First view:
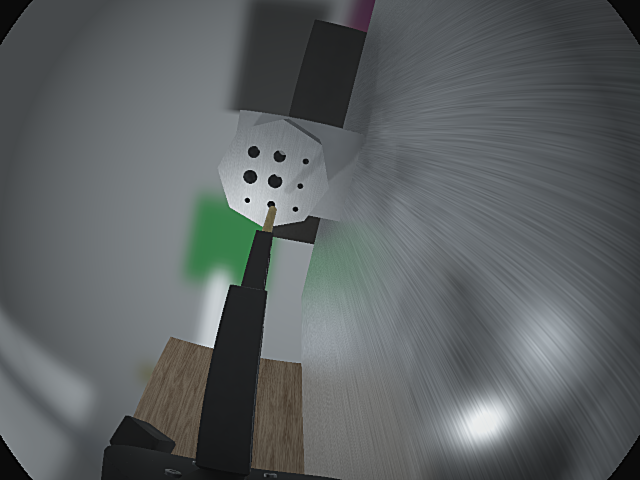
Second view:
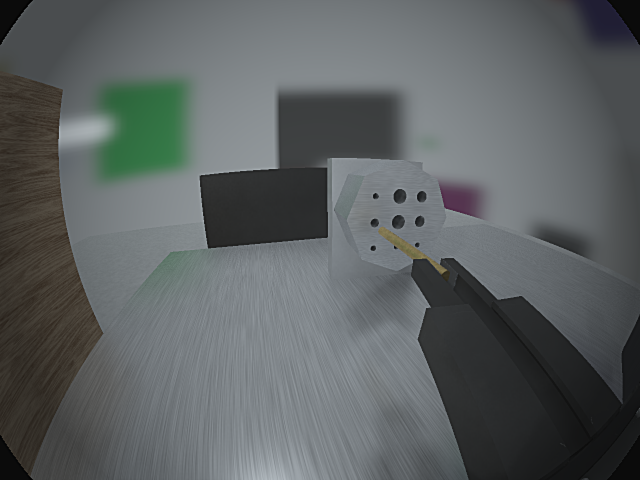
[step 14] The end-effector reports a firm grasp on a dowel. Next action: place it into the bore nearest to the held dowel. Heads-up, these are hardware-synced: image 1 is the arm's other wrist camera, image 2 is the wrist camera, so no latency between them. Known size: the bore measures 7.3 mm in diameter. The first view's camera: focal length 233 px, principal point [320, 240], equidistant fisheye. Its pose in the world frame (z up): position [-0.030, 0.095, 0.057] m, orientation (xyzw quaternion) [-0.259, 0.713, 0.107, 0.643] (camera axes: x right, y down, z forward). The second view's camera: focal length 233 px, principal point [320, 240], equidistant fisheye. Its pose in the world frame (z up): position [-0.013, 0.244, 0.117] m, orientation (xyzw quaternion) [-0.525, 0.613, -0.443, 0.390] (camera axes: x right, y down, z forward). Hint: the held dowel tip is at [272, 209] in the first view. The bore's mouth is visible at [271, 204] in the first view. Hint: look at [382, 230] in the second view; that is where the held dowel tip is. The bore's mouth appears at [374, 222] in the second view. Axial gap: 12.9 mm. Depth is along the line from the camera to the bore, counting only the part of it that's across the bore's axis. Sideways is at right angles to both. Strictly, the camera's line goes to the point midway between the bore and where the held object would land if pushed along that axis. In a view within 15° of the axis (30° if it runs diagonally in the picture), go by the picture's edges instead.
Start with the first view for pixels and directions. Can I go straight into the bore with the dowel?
Not yet. Swing the dowel's rear end 3° farther from the camera, pivoting on its tip. Move the dowel 3 mm left and 2 mm farther from the camera. Then guide it straight in.
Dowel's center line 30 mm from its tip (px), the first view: [268, 225]
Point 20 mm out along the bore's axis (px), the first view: [267, 214]
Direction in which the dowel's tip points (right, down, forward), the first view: [-0.08, -0.47, 0.88]
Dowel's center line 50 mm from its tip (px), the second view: [418, 256]
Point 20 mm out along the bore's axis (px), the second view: [384, 229]
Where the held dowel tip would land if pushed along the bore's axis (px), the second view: [376, 226]
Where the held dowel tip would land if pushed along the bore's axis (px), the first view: [274, 204]
